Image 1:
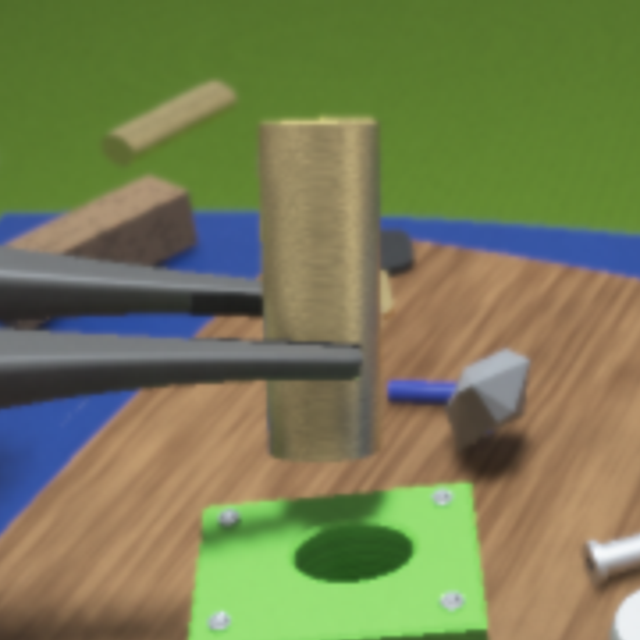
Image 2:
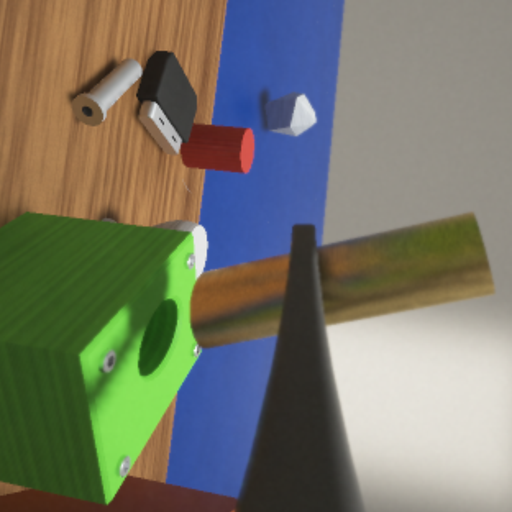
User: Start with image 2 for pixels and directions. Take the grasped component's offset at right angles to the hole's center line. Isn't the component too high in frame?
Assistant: Yes
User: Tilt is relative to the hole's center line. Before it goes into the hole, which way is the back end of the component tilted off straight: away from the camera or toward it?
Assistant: The back end is tilted 8° toward the camera.
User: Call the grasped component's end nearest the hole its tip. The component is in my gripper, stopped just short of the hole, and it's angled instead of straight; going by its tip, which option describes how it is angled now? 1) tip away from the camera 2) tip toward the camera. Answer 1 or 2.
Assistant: 1
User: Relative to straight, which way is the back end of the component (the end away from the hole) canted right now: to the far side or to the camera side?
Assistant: Camera side
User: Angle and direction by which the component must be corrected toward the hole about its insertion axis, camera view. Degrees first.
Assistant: 4° clockwise
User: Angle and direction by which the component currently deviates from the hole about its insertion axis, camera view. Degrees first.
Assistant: 4° counterclockwise
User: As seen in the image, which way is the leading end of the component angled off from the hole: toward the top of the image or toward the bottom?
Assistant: bottom
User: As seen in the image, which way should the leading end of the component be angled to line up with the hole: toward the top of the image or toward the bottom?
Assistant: top
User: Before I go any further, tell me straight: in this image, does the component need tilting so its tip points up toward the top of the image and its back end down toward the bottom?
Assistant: Yes
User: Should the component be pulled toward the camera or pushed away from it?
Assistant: pushed
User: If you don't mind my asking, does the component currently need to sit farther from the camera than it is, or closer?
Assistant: farther
